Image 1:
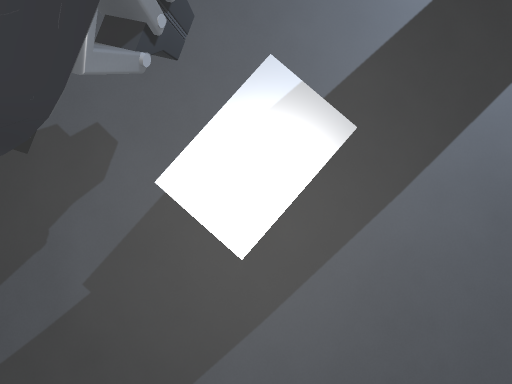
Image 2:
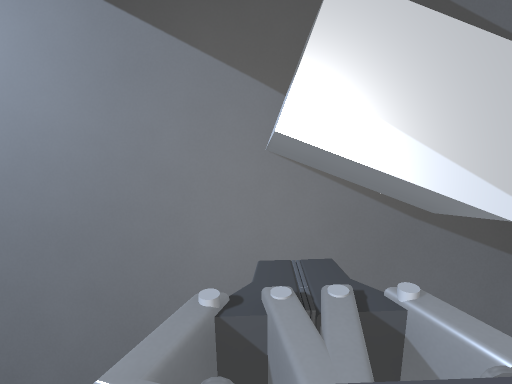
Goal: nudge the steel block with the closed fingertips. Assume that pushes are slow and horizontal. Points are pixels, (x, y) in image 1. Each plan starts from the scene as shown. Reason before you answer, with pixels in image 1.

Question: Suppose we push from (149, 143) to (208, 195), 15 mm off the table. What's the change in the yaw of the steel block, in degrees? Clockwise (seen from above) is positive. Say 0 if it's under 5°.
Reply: Center of mass: (256, 163)
Looking along the push, its line passes 25 mm right of the center of mass.
Pushing on the right turns it counterclockwise.
Answer: -27

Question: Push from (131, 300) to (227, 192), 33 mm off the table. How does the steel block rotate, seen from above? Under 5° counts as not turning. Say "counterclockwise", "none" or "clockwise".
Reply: Center of mass: (256, 163)
The line of the push goes through the center of mass.
That leaves almost no lever to turn it.
Answer: none
